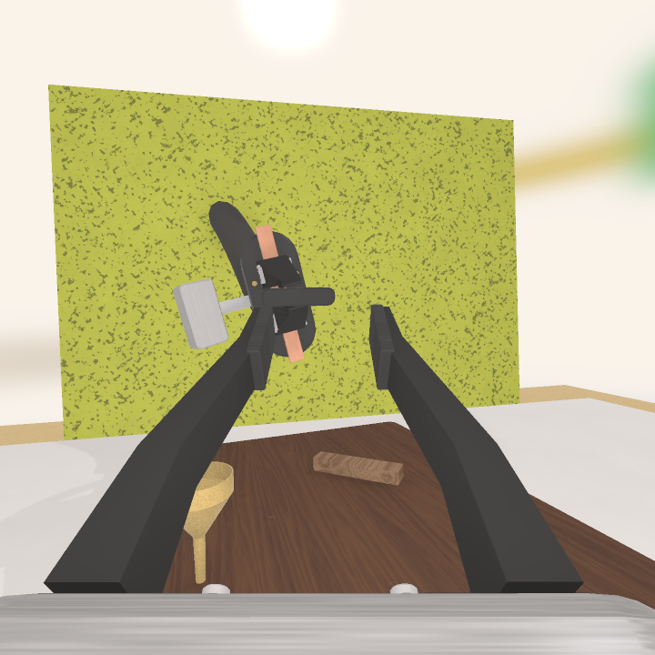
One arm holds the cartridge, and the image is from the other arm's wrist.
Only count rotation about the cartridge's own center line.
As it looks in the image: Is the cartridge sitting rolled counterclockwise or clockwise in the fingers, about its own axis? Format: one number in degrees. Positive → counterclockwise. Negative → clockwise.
-12.5
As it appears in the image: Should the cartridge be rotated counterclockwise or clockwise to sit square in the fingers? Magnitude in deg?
counterclockwise, 12.5 degrees
